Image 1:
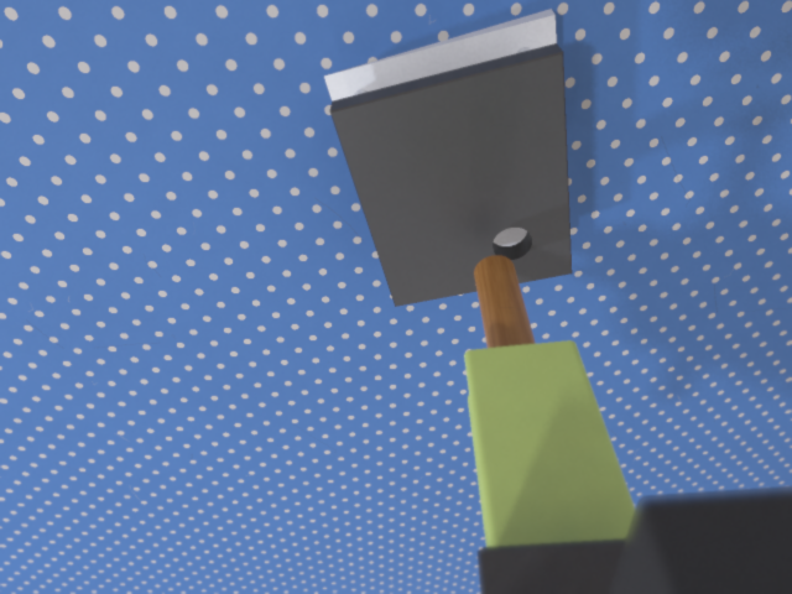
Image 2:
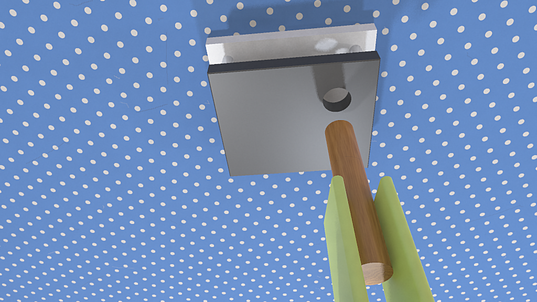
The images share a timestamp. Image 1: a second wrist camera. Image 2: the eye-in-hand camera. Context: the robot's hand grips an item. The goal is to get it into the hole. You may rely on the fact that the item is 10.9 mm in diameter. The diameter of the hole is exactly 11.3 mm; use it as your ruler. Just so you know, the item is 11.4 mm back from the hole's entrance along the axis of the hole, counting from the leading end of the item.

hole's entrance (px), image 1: (512, 244)
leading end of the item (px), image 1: (494, 271)
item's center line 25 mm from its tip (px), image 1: (509, 336)
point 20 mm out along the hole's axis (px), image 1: (525, 288)
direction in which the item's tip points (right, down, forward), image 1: [0.00, -0.66, 0.75]
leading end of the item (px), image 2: (339, 131)
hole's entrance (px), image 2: (337, 100)
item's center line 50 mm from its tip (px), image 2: (364, 239)
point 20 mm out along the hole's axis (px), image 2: (344, 131)
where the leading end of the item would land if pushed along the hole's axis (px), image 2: (335, 114)
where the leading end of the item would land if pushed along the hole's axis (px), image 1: (488, 247)
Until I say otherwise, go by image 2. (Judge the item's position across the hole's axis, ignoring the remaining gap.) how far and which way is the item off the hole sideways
2.0 mm left
